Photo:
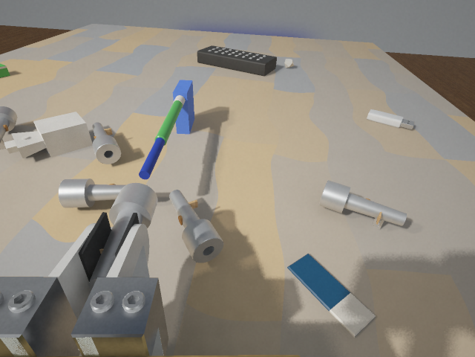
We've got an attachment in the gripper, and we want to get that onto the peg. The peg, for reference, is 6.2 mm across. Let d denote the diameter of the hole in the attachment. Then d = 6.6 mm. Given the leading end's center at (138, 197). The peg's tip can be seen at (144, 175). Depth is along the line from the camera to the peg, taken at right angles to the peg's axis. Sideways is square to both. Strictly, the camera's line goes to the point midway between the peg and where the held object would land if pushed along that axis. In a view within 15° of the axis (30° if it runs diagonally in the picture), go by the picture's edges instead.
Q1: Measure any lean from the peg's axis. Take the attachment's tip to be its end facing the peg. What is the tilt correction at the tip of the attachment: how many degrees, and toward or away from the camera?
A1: 6° toward the camera
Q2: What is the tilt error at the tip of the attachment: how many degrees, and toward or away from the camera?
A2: 6° away from the camera
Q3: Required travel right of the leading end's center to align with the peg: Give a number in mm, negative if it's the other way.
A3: -2
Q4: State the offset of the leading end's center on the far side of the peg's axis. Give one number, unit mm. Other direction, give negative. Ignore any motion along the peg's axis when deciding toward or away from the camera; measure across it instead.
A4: -7
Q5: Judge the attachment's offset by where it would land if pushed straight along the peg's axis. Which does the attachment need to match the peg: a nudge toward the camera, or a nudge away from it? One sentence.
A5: It needs a nudge away from the camera.
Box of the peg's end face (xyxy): [138, 170, 149, 179]
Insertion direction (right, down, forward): [0.02, -0.61, 0.79]
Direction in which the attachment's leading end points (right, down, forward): [-0.04, -0.54, 0.84]
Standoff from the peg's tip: 25 mm
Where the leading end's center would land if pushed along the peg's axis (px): (152, 167)
